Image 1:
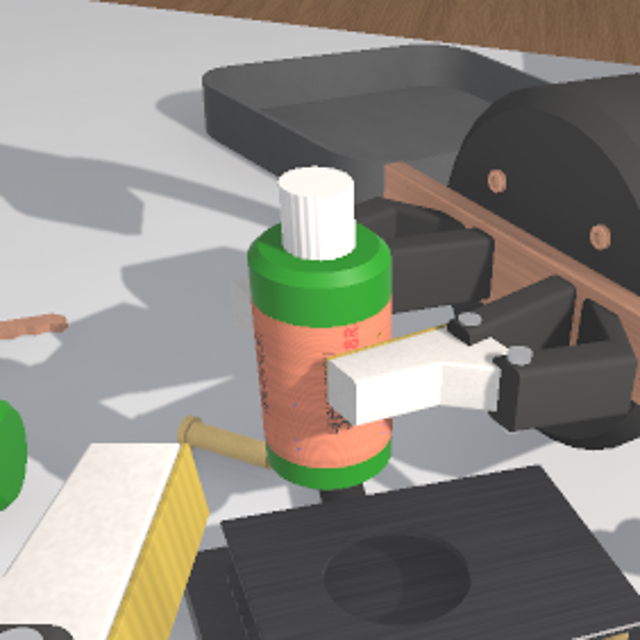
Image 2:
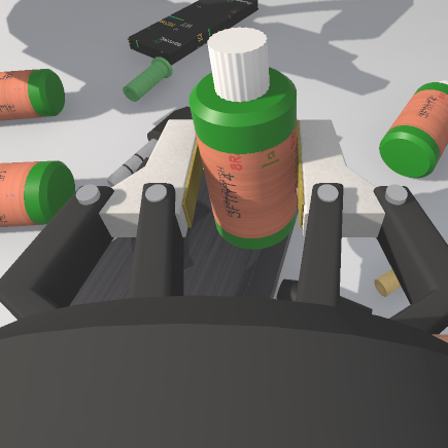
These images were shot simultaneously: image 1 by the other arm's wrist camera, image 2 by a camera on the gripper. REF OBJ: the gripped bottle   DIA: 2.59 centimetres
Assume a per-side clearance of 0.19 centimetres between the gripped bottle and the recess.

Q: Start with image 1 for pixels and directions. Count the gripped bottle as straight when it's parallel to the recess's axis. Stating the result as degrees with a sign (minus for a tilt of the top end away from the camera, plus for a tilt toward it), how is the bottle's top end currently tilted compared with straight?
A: +3°

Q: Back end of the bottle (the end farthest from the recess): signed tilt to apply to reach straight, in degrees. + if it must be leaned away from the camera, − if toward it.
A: 3°

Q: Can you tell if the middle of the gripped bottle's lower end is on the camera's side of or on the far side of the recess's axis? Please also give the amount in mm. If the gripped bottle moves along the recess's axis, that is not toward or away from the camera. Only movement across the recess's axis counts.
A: far side, 24.8 mm

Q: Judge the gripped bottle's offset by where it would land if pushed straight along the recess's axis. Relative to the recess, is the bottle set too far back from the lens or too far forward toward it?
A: Too far back from the lens, 24.8 mm.
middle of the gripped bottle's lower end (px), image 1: (330, 457)
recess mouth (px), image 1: (398, 574)
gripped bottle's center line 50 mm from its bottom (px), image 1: (319, 243)
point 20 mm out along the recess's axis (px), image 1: (401, 495)
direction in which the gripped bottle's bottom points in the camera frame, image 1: [-0.09, 0.77, 0.63]
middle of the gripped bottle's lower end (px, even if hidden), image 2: (256, 217)
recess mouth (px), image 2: (175, 231)
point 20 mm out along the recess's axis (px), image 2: (163, 196)
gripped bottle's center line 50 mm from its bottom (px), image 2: (242, 86)
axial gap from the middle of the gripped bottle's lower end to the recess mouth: 11.2 mm
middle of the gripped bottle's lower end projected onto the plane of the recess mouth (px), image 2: (257, 236)
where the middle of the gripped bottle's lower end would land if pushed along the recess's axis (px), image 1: (330, 499)

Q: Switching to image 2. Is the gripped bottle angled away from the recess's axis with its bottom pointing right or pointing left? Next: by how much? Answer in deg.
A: right, 1°

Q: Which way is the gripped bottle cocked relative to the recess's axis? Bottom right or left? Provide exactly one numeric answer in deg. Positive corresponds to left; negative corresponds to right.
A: -1
